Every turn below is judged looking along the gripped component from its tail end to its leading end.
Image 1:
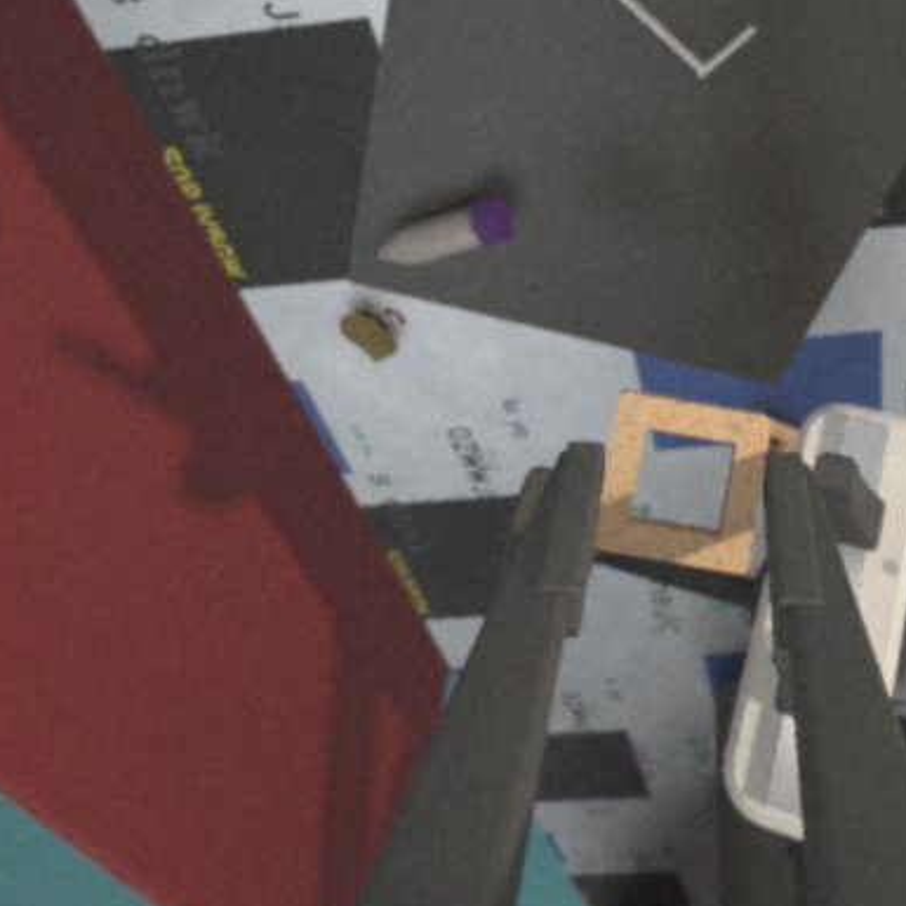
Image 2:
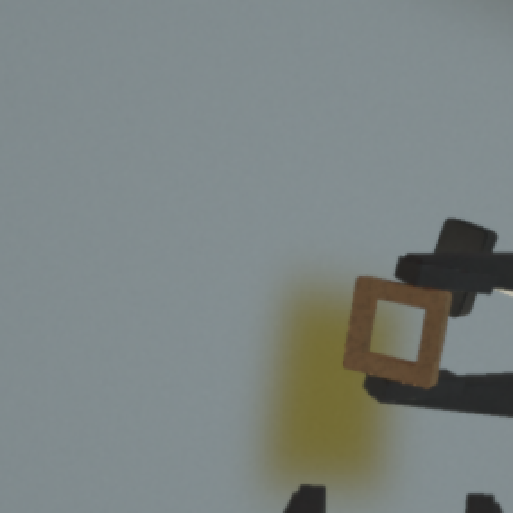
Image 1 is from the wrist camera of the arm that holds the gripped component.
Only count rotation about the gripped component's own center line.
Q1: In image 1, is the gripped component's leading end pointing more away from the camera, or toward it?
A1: away

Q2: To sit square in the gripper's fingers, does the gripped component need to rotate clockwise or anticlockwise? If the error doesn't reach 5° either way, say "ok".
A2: anticlockwise

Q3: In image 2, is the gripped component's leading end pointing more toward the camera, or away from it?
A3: toward
